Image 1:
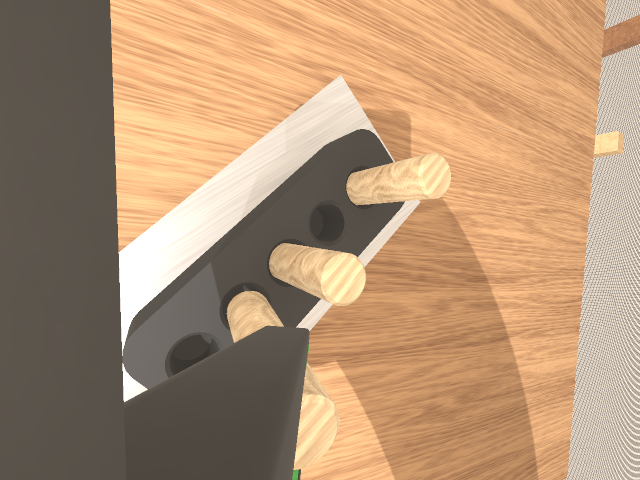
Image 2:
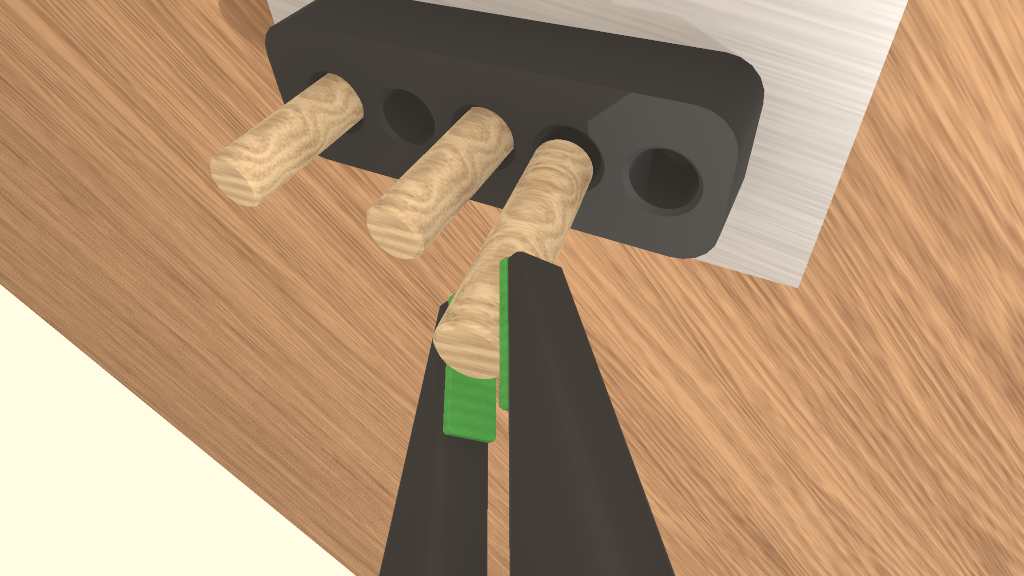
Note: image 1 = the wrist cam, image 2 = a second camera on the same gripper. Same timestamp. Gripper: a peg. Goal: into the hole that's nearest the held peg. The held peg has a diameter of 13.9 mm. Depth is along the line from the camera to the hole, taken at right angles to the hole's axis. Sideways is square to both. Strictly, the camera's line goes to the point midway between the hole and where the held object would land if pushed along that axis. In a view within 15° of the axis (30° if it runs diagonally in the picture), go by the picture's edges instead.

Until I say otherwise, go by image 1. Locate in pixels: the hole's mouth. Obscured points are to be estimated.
(246, 308)
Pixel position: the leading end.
(247, 309)
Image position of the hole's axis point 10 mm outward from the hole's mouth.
(254, 316)
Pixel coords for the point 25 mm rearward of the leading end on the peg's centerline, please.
(263, 345)
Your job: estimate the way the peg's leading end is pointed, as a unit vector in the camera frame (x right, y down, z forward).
[-0.39, -0.15, 0.91]
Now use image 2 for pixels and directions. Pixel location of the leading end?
(563, 165)
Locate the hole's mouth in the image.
(567, 159)
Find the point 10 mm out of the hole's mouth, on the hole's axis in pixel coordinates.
(548, 184)
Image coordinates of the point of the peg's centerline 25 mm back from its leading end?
(529, 234)
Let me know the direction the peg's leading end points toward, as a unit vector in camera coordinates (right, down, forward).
[0.32, -0.67, 0.67]
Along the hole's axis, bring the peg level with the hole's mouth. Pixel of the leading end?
(567, 159)
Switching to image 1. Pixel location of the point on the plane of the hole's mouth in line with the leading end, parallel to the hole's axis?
(246, 308)
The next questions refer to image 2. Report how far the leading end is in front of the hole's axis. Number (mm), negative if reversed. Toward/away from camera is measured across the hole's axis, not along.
0.0
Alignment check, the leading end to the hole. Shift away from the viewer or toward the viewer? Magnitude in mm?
0.0 mm
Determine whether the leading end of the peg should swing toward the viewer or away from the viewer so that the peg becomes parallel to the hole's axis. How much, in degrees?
Toward, 5°
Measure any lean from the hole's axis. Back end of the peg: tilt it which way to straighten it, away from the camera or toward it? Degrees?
Away from the camera, 5°
